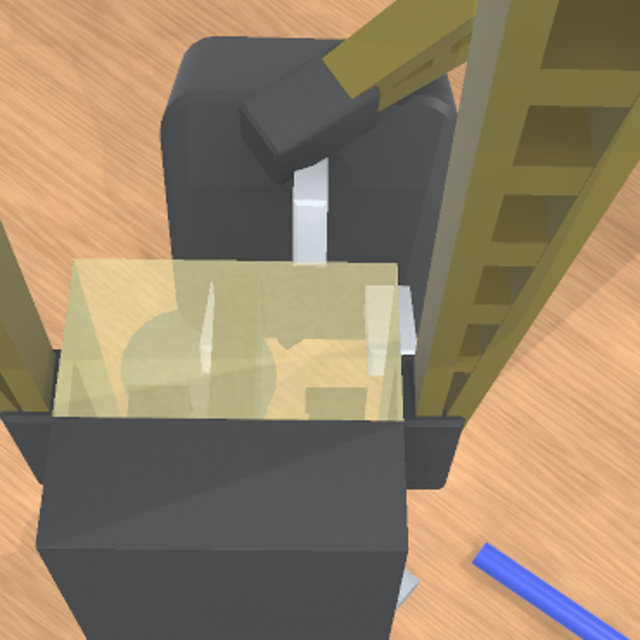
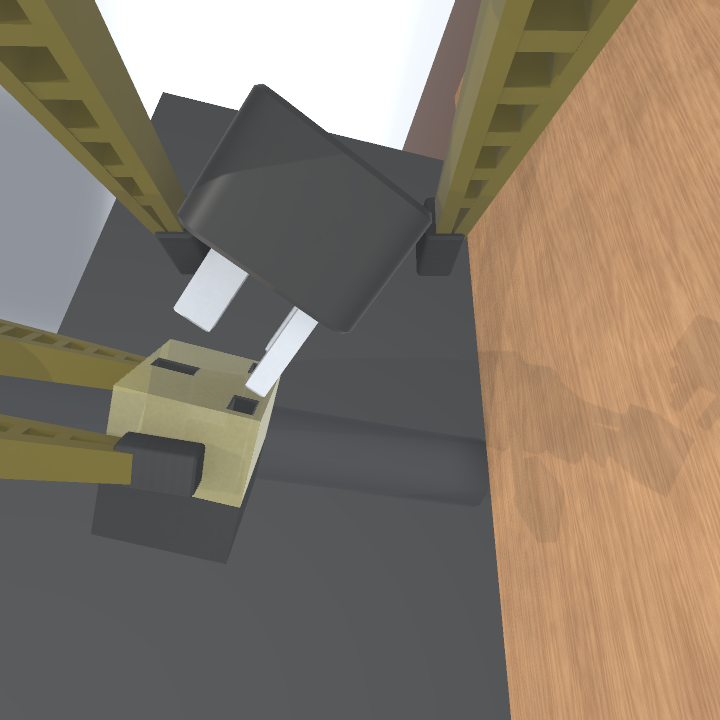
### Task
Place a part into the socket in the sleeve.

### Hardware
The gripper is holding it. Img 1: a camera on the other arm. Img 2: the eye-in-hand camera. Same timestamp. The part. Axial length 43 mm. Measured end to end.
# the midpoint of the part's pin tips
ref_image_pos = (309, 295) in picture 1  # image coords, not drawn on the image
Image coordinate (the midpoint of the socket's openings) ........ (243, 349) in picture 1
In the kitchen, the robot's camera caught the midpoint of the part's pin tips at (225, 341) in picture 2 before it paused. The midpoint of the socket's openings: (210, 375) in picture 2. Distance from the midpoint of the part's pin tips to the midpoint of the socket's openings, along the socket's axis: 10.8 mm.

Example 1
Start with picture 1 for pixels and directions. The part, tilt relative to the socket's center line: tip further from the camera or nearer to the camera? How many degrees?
Nearer, 20°
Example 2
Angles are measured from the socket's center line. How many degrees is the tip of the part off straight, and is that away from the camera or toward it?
20°, toward the camera
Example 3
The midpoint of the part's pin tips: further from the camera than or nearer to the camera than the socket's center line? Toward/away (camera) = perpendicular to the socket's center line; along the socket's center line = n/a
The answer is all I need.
Further
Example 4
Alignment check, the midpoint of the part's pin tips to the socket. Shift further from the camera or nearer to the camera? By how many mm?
Nearer, 2.7 mm
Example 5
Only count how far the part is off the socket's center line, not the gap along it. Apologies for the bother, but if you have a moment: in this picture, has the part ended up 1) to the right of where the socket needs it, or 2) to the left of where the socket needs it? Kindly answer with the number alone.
1
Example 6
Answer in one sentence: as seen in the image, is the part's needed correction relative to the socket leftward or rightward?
Its needed correction is leftward.
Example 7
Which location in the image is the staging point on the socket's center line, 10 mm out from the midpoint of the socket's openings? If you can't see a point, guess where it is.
(246, 282)
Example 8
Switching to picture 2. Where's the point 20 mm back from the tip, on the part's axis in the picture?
(281, 258)
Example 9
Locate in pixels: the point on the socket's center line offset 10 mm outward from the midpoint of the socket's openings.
(219, 331)
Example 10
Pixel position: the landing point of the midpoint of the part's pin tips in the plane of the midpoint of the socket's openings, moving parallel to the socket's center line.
(215, 390)
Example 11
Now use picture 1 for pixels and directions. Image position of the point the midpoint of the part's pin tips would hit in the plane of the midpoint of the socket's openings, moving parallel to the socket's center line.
(308, 367)
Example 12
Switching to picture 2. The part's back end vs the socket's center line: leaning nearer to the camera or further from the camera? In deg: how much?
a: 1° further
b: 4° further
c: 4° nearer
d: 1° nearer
c
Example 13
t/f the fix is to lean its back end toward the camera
false
